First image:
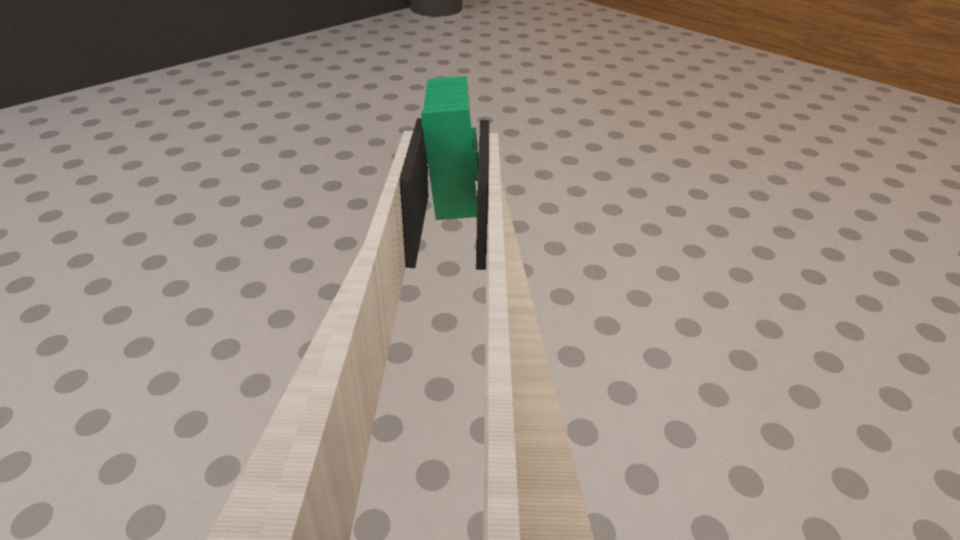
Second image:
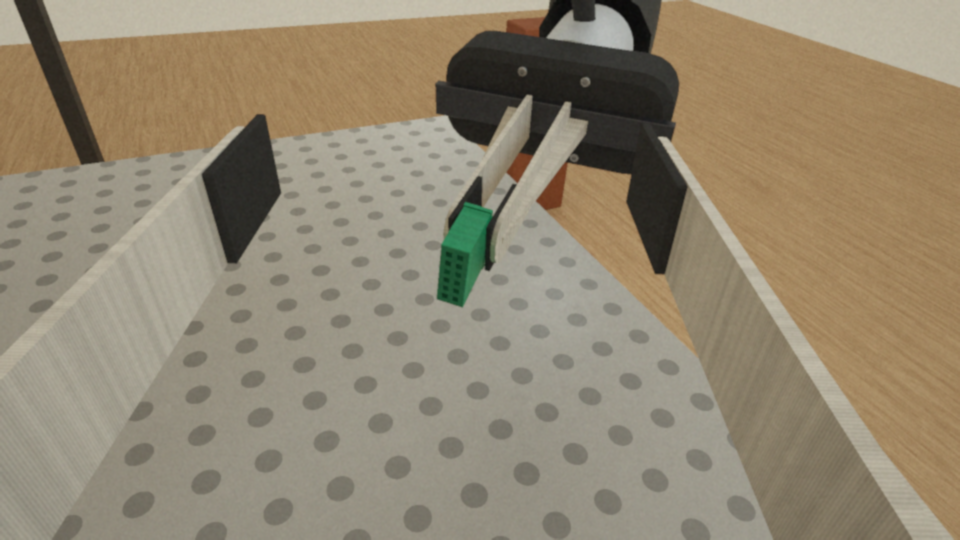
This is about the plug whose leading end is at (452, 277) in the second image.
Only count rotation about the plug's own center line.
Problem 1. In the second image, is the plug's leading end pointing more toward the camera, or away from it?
toward

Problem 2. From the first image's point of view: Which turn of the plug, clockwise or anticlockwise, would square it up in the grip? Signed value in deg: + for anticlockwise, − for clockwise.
-5

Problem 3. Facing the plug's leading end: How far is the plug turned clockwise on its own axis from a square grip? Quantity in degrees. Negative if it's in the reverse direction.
5

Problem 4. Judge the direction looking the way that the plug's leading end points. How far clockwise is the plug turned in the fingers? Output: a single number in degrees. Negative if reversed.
-5
